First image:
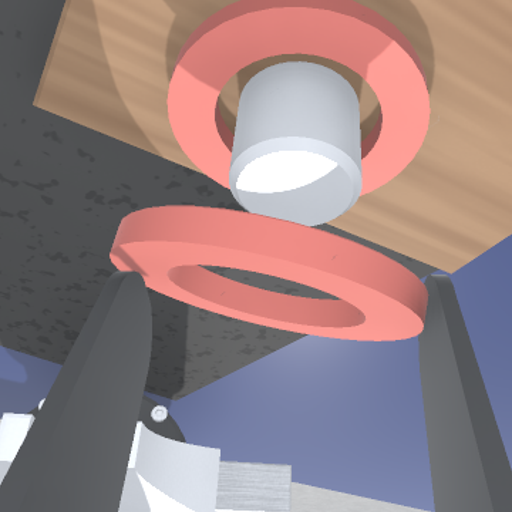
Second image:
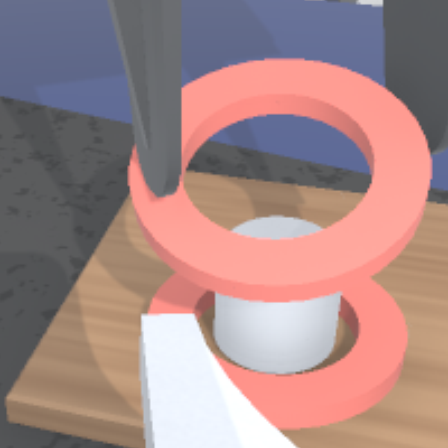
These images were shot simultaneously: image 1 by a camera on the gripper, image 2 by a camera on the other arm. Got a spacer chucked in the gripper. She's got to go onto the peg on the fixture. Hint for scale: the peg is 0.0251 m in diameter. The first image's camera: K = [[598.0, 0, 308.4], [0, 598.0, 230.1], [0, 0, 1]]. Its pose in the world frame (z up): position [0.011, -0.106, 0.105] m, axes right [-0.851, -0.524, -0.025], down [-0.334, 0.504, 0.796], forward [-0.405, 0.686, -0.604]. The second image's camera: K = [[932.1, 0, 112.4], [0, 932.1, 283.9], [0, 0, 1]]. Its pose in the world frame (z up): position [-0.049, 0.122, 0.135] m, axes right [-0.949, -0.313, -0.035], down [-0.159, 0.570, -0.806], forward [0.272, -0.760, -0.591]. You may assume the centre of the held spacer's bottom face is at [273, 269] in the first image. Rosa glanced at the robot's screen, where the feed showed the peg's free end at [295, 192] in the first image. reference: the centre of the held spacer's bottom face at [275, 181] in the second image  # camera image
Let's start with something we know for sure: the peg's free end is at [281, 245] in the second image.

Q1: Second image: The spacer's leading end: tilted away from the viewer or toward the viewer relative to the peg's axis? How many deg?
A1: 20 degrees away
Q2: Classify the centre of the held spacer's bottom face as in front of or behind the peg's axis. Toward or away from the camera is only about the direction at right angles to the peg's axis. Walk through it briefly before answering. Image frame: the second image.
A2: The second image: leading end at [275, 181], peg at [281, 245]
The first image: leading end at [273, 269], peg at [295, 192]
Let g be the gap along the axis, d the offset away from the second image's camera, and s the offset to the right in the second image
s ≈ -2.0 mm
In the second image it looks 11.6 mm out along the axis: 0.83 g + 0.55 d = 11.6
In the first image it looks 13.6 mm out along the axis: 0.76 g - 0.61 d + 0.23 s = 13.6
Solving: g = 16.0 mm, d = -3.1 mm
So: In front
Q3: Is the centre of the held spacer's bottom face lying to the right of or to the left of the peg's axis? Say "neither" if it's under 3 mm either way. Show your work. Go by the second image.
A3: Leading end at [275, 181], peg at [281, 245]
Gap along the axis ≈ 16.0 mm
Pushed straight on, it lands at [270, 253]
Its miss has a component of 10.6 px to the left
Scale that way ≈ 5.19 px/mm
Offset = 10.6 / 5.19 = 2.0 mm
So: neither
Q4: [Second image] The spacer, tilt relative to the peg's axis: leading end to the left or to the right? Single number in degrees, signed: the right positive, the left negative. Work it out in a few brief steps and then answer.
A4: Leading end at [275, 181]
10 mm back along its center line: [275, 145]
If it were straight, that would be at [279, 132]
The difference has a component of 2.9 px to the left
At about 5.74 px/mm, that's 2.9 / 5.74 = 0.5 mm
Its back end leans asin(0.5 / 10) = 3° that way, so its leading end points to the right
So: 3
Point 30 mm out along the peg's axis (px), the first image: [287, 337]
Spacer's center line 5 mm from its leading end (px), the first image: [266, 297]
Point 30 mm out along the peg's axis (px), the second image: [293, 105]
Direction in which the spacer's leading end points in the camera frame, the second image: [0.15, 0.56, 0.82]
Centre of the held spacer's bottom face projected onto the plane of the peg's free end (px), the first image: [278, 198]
